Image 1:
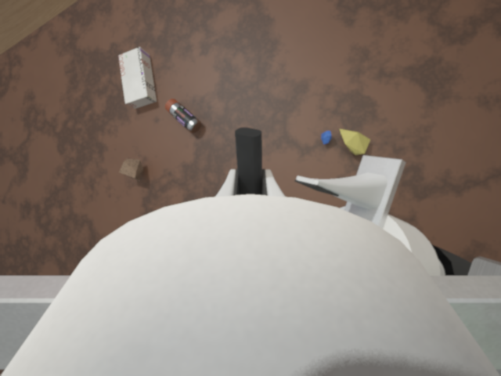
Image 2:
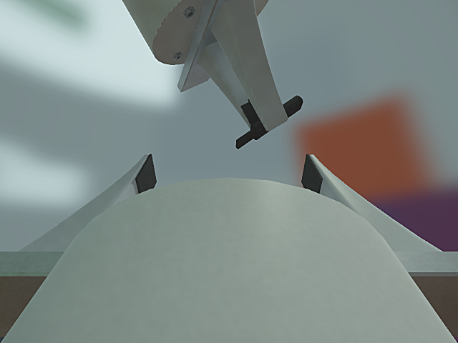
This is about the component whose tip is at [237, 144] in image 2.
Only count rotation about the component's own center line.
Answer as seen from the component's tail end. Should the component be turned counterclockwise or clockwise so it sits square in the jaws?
counterclockwise

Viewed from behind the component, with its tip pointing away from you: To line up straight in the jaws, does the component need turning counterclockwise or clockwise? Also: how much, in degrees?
counterclockwise, 30.9°

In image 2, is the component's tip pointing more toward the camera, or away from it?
toward
